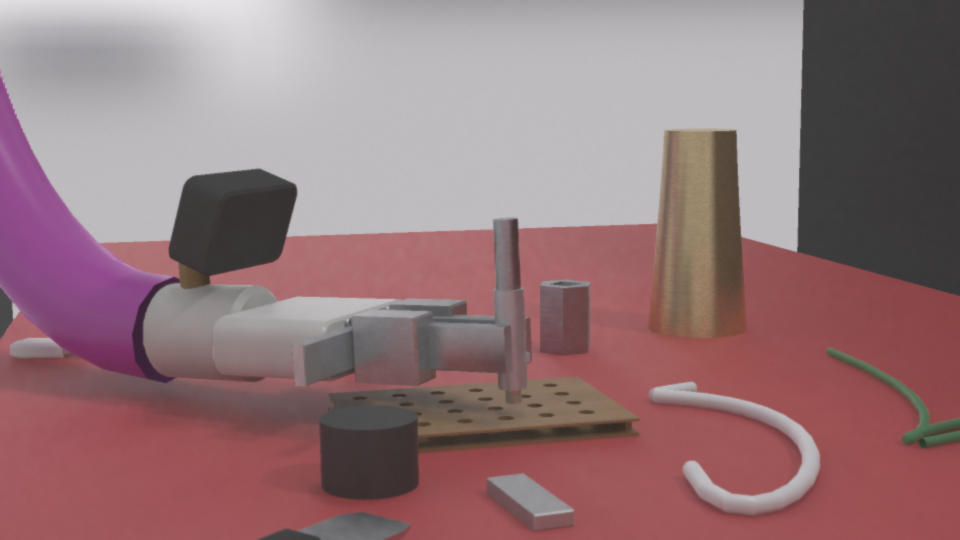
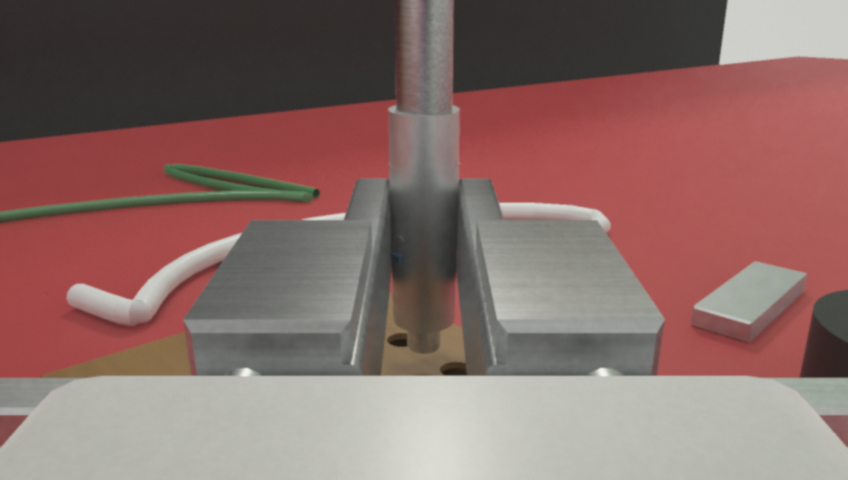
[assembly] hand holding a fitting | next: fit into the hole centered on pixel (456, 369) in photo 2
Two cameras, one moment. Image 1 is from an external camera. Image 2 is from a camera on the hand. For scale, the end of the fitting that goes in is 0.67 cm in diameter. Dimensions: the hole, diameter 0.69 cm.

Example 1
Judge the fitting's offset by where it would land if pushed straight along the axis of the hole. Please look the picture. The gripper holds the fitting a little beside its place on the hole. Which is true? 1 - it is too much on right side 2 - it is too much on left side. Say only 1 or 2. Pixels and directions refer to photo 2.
2
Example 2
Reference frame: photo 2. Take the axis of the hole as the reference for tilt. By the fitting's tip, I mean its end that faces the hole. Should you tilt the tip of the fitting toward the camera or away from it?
toward
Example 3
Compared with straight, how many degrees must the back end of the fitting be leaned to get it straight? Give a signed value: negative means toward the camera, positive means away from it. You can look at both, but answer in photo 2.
+2.4°
